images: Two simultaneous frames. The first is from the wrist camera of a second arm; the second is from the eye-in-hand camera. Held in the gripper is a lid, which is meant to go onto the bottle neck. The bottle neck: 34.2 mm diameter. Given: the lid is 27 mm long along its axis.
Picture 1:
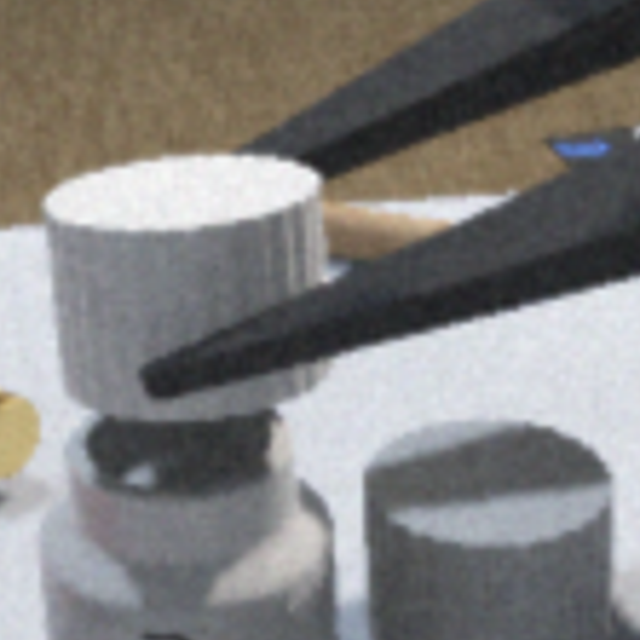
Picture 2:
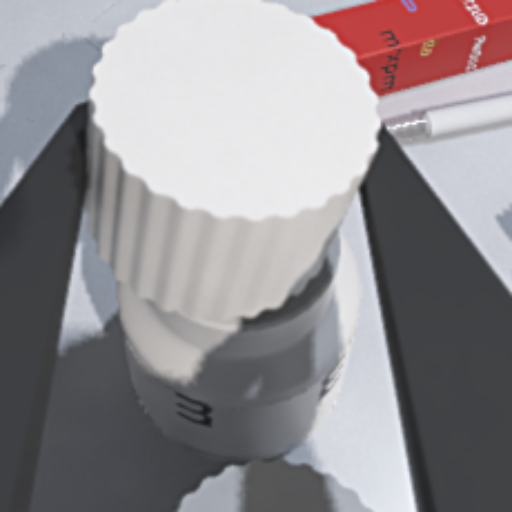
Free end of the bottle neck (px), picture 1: [178, 438]
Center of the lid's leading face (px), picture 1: [197, 372]
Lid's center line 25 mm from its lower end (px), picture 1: [182, 205]
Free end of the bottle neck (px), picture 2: [240, 237]
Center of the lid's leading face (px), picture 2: [210, 206]
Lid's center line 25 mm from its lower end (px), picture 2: [235, 106]
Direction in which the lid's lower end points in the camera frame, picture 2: [-0.14, 0.61, 0.78]
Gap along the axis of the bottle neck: 13 mm
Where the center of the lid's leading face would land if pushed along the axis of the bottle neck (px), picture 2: [211, 249]
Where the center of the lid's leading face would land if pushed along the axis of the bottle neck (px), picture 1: [202, 451]

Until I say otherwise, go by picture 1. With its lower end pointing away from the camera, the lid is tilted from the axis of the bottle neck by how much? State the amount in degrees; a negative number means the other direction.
-8

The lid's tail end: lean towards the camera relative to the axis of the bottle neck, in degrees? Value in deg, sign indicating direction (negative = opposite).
-8

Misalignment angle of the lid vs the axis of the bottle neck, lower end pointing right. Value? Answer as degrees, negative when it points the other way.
+1

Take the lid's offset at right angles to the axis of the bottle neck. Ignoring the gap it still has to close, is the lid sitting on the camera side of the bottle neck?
Yes
